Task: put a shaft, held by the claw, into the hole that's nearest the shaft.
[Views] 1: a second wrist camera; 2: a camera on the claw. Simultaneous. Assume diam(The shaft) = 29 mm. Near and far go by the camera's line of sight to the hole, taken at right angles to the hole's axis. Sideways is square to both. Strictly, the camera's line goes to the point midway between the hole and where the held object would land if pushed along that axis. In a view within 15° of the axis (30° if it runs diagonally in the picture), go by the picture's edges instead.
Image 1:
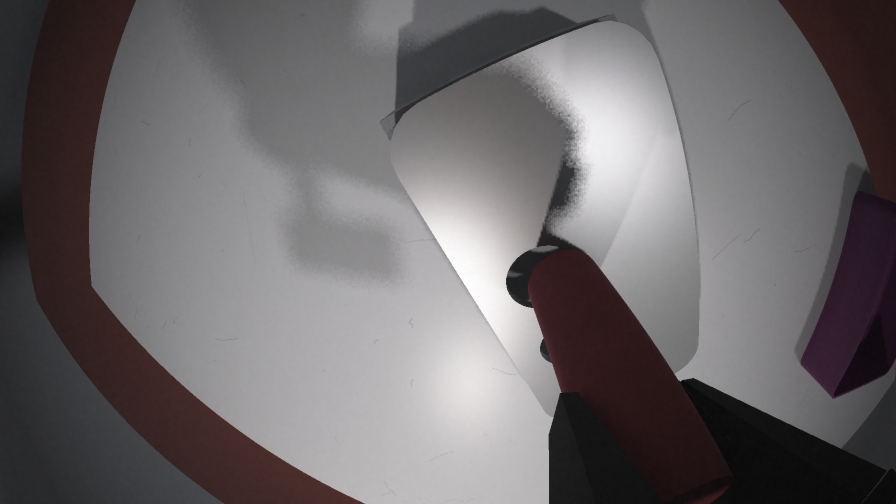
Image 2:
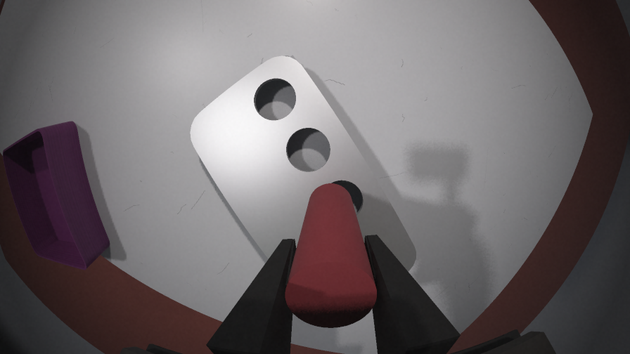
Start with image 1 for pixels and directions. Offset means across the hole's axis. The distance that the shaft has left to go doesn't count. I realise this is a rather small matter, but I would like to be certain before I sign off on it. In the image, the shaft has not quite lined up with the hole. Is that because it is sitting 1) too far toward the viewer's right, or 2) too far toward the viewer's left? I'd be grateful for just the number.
1
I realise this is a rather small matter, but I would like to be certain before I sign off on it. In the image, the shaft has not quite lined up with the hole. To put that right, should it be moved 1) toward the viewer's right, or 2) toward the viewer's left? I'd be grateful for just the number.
2
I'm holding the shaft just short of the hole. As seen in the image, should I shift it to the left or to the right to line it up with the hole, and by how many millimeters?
To the left, 6.8 mm
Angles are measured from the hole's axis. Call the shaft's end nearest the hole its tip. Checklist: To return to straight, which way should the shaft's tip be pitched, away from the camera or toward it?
The tip should be pitched 4° toward the camera.
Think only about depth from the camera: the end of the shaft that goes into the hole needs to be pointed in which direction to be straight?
Toward the camera
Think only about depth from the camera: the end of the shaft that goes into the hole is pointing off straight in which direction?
Away from the camera
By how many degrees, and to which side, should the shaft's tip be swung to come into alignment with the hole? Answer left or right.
2 degrees, right
